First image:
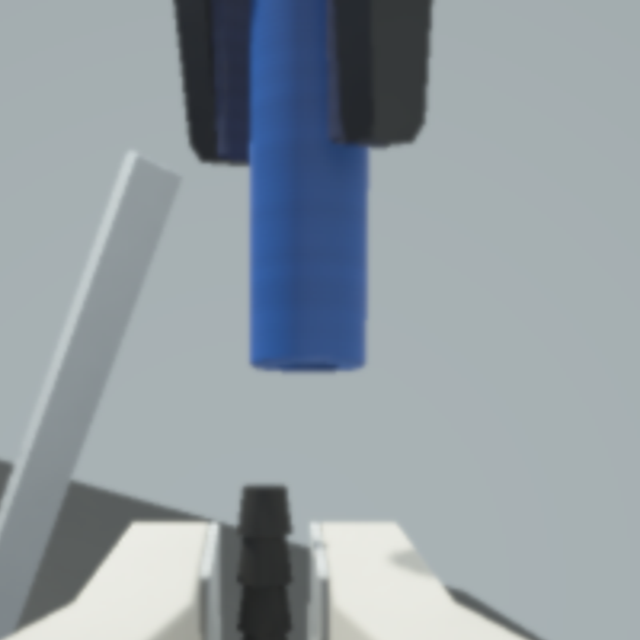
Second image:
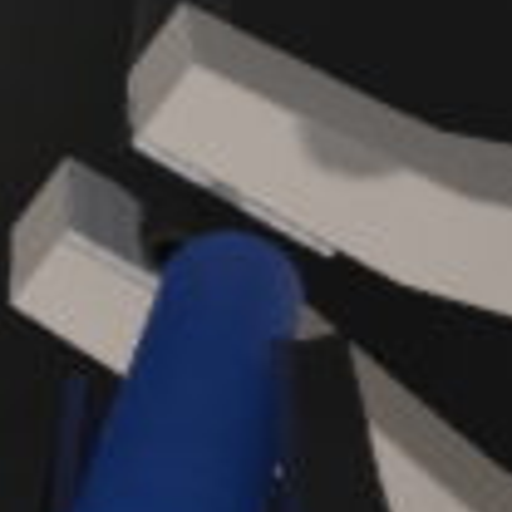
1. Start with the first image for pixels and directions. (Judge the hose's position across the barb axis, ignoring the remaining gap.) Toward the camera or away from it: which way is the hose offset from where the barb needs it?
Toward

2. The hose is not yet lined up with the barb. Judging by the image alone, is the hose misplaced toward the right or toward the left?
Toward the right

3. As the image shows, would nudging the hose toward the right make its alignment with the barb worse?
Yes

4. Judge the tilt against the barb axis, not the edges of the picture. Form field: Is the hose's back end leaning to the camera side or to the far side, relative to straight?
The back end leans 7° to the far side.
